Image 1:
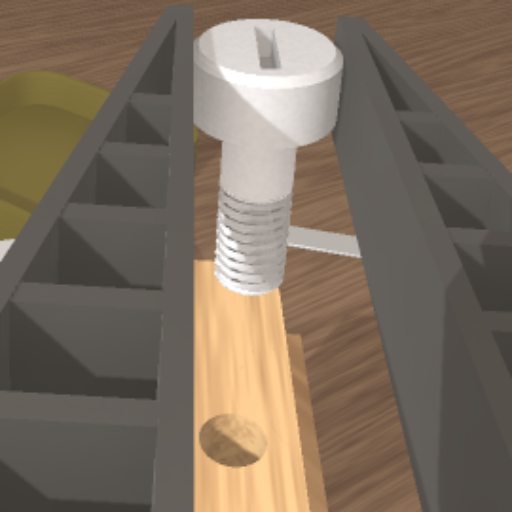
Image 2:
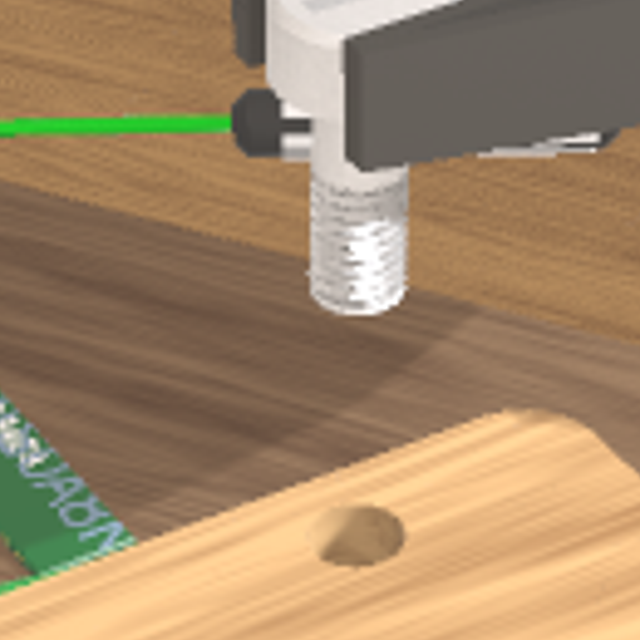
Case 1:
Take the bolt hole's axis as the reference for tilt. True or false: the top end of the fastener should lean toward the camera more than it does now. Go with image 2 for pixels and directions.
False

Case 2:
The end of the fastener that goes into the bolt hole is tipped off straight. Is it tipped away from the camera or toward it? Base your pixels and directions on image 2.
away

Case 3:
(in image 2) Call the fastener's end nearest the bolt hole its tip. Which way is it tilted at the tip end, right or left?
left

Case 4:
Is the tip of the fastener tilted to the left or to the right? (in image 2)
The tip is tilted to the left.
